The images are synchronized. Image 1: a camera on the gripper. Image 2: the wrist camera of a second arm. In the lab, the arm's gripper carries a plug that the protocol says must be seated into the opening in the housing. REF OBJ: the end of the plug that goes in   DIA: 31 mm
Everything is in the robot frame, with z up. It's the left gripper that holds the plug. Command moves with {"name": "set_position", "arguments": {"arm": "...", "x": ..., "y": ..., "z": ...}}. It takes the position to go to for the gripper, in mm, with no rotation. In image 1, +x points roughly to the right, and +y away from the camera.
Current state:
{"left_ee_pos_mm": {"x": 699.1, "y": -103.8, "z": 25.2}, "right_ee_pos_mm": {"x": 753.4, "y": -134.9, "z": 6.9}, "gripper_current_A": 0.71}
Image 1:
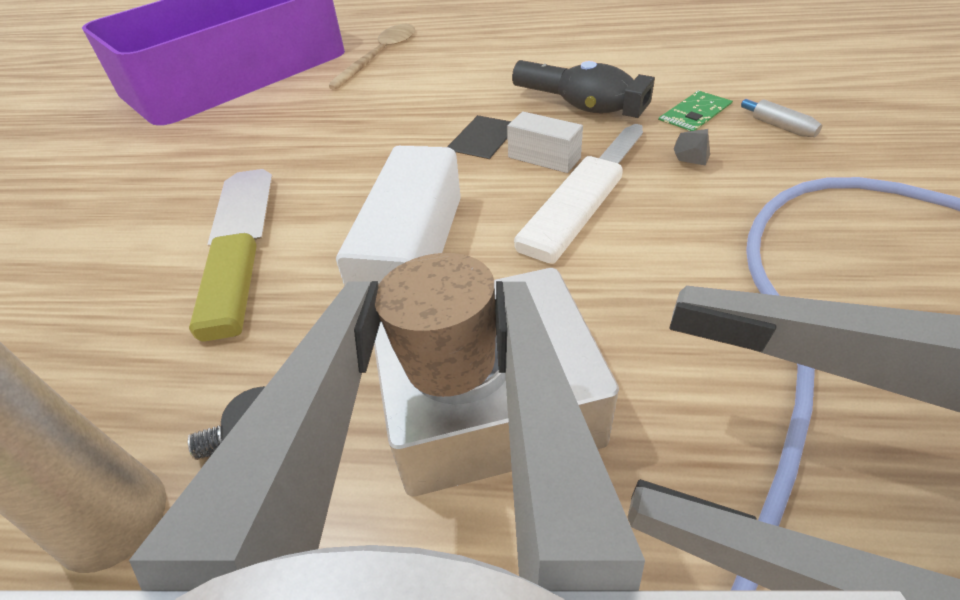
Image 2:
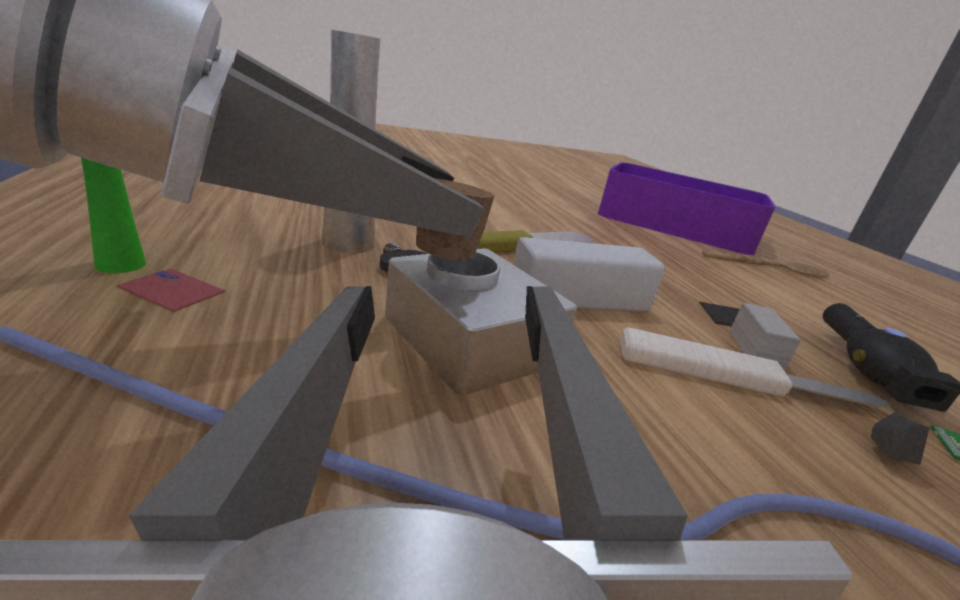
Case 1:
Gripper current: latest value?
0.71 A
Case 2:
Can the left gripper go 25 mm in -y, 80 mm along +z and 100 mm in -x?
{"name": "set_position", "arguments": {"arm": "left", "x": 599.1, "y": -128.8, "z": 105.2}}
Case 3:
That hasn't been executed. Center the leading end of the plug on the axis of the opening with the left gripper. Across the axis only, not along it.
{"name": "set_position", "arguments": {"arm": "left", "x": 702.4, "y": -94.5, "z": 25.2}}
